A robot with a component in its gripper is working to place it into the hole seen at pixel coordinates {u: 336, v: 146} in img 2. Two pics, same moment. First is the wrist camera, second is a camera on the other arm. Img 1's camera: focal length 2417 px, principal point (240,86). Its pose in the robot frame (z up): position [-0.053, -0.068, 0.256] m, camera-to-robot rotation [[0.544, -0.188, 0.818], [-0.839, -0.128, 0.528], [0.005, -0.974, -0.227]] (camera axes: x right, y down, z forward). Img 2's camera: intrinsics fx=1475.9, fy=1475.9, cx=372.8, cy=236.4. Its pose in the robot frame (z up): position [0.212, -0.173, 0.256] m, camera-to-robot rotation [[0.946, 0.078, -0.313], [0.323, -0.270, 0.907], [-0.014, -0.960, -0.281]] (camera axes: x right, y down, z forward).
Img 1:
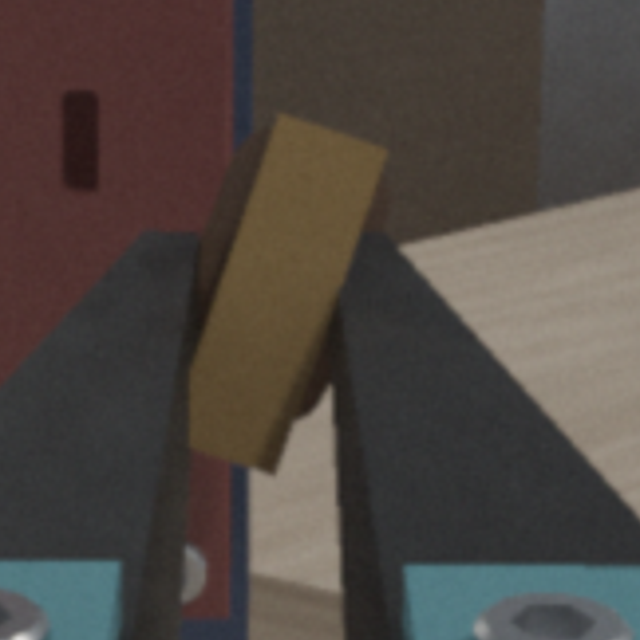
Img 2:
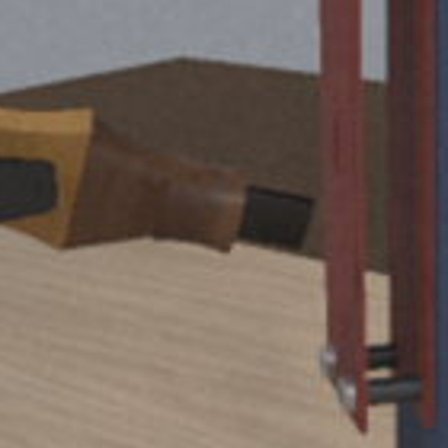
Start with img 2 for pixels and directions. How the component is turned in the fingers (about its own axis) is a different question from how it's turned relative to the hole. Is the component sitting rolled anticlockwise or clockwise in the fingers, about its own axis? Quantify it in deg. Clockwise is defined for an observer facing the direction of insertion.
18° clockwise
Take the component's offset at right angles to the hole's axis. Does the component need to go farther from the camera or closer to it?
Farther from the camera, by 16.1 mm.
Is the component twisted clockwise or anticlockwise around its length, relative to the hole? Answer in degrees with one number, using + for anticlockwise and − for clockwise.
-18
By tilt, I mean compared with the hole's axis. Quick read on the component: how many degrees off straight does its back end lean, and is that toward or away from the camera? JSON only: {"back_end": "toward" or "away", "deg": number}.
{"back_end": "toward", "deg": 3}
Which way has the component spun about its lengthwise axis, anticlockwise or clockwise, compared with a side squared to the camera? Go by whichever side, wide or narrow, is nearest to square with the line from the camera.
clockwise
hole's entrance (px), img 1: (80,142)
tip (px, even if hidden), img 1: (279,256)
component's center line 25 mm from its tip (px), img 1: (278,268)
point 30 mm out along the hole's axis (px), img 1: (52,233)
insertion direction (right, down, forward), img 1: [0.01, -0.23, 0.97]
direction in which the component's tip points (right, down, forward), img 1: [0.02, 0.03, 1.00]
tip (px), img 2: (307,224)
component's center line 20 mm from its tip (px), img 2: (187,201)
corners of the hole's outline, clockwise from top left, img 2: (333,115), (338,119), (339,177), (335,172)
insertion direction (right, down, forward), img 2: [0.97, -0.08, 0.22]
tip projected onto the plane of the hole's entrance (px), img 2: (361,219)
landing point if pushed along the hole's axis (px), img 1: (279,228)
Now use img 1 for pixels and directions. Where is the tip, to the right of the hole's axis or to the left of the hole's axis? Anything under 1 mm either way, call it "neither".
right
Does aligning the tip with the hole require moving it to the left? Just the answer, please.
yes
